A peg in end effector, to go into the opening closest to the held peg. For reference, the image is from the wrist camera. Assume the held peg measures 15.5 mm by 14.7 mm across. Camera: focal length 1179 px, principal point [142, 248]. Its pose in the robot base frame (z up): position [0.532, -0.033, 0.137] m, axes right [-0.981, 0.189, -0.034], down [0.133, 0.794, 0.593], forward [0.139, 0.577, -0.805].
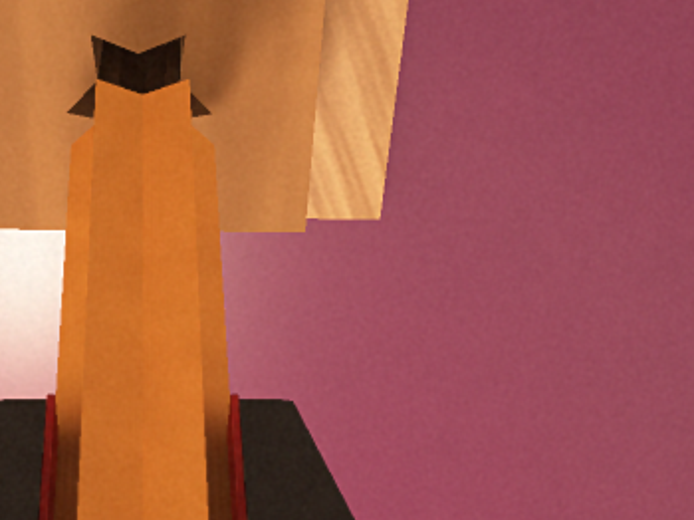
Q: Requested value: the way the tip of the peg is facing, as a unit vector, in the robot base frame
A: [0.00, -0.19, -0.98]
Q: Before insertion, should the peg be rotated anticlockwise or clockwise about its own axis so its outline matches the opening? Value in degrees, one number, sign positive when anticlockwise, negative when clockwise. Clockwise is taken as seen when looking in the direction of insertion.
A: 1
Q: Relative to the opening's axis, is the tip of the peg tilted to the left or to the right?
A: Left
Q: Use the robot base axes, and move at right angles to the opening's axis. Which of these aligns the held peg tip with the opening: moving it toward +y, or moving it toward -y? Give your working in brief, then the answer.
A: Move to the right ≈ -0.6 mm, along [-0.97, 0.25, 0.00]
Move further from the camera ≈ -1.6 mm, along [0.25, 0.97, 0.00]
y: -0.6 × 0.25 + -1.6 × 0.97 = -1.7 mm
Answer: -y
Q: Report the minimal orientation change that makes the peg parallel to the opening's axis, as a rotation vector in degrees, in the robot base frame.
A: [11, 0, 0]
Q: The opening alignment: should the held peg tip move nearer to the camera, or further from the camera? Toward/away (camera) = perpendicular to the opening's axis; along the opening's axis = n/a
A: Nearer
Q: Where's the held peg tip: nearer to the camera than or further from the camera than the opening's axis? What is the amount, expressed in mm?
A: Further, 1.6 mm
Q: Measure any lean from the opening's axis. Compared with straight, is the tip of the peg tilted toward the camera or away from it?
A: The tip is tilted 11° toward the camera.
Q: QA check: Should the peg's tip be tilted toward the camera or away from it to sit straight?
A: The tip should be tilted 11° away from the camera.
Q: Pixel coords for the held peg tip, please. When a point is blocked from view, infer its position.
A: [142, 121]
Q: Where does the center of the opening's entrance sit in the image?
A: [138, 92]
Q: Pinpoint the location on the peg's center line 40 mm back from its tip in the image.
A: [142, 436]
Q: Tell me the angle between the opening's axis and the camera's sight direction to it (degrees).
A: 29°
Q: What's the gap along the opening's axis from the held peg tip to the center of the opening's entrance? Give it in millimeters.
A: 3.5 mm
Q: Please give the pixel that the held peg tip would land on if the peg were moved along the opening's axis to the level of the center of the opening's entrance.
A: [143, 105]
